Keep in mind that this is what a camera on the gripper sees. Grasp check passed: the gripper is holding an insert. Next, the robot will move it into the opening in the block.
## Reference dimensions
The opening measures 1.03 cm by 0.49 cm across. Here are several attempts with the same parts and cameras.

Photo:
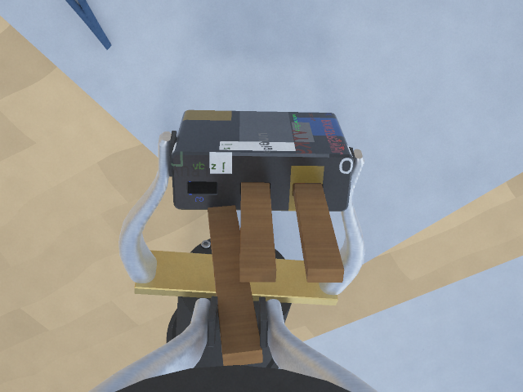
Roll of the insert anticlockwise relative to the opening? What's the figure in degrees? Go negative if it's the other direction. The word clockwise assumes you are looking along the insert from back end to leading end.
+2.8
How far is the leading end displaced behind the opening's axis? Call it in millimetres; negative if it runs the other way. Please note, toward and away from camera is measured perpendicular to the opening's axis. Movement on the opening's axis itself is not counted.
+8
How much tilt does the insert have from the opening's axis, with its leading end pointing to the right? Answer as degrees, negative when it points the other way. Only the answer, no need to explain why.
-6.8
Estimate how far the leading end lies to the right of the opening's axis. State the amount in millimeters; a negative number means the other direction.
+8
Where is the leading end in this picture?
(221, 211)
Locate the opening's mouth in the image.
(202, 188)

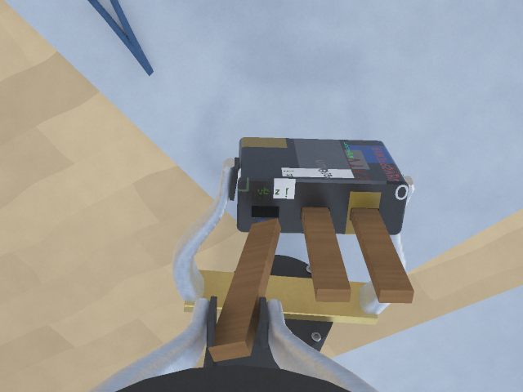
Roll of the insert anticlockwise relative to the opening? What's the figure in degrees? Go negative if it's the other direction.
+20.7
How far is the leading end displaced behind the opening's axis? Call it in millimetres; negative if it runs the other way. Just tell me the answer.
+2
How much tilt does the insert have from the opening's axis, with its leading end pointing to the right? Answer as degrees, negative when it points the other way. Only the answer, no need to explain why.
+9.4
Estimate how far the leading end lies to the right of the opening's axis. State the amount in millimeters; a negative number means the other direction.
0
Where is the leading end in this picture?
(266, 226)
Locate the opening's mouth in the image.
(265, 212)

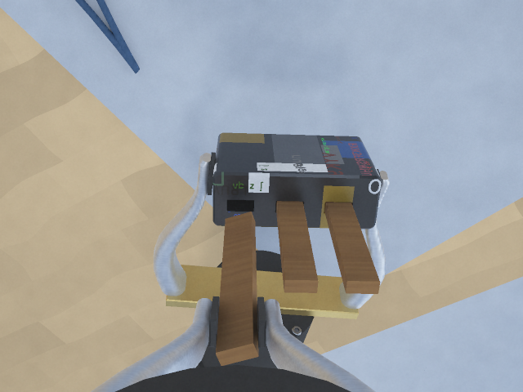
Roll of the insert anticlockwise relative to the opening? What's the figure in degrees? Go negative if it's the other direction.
+19.3
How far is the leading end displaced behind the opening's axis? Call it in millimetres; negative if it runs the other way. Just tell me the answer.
0
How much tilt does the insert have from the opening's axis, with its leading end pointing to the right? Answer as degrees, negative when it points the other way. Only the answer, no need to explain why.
0.0
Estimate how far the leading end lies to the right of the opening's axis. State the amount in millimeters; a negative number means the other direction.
0
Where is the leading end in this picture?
(240, 220)
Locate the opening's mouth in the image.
(240, 206)

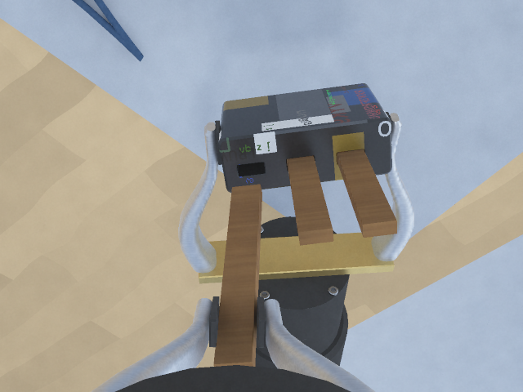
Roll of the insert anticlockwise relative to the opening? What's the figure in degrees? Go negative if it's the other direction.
+2.4
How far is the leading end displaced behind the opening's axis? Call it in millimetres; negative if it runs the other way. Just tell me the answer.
0
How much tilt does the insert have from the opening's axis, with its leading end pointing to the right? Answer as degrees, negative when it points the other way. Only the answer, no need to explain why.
+3.2
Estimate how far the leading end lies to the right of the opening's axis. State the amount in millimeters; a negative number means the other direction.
-2
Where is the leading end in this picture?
(247, 190)
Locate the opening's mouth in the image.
(251, 169)

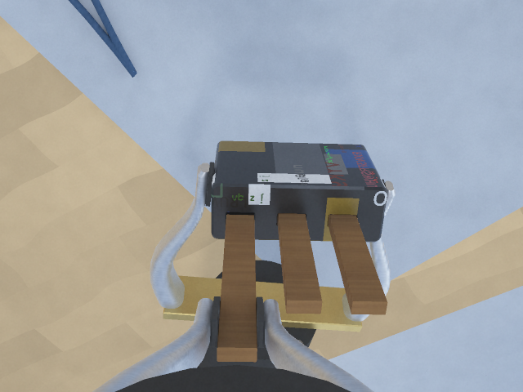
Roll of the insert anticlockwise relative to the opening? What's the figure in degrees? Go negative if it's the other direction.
0.0
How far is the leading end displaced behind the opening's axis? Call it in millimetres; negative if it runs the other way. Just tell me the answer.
0
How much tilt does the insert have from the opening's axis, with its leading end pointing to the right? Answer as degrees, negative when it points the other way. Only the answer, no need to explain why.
0.0
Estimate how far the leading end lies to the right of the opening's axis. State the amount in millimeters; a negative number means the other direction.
0
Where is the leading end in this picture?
(240, 220)
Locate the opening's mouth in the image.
(240, 218)

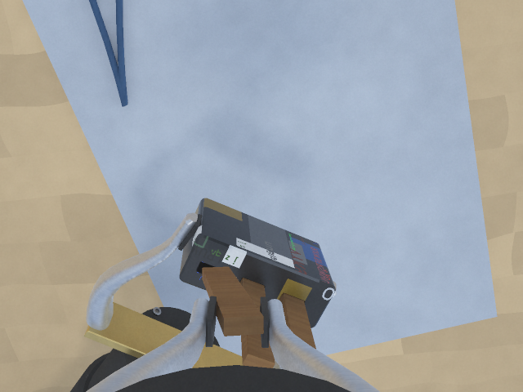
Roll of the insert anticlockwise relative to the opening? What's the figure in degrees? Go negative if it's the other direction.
+23.3
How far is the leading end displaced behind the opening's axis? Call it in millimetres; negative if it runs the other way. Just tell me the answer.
-10
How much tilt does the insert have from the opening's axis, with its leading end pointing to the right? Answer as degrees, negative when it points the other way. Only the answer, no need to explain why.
-5.9
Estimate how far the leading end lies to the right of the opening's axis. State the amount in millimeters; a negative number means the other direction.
+2
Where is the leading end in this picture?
(215, 273)
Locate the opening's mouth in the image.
(209, 271)

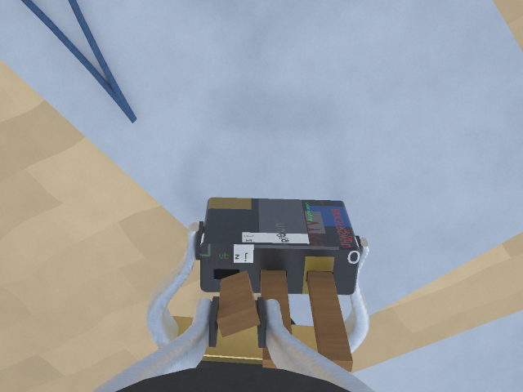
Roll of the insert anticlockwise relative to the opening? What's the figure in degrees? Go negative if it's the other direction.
+19.9
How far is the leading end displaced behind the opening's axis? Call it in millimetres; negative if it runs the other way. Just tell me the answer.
-7
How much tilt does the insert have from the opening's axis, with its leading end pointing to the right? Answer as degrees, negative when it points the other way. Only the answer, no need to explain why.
-0.6
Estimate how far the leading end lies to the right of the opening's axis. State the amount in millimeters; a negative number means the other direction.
+4
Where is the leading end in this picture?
(235, 280)
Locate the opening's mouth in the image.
(226, 274)

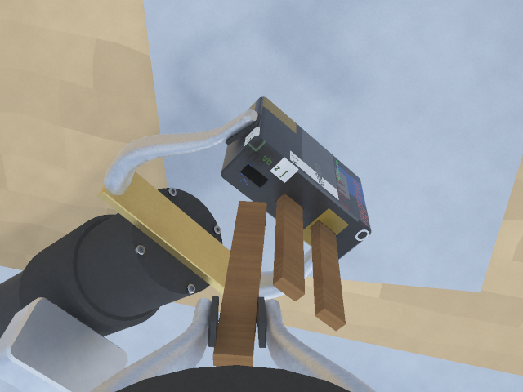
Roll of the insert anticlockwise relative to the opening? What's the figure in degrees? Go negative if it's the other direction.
+39.7
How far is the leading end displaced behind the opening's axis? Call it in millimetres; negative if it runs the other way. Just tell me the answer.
+1
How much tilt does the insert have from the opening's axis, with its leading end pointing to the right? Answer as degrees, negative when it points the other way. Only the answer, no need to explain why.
+0.5
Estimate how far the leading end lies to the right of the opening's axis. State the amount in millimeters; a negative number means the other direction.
+1
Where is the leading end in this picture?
(252, 206)
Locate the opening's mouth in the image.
(254, 176)
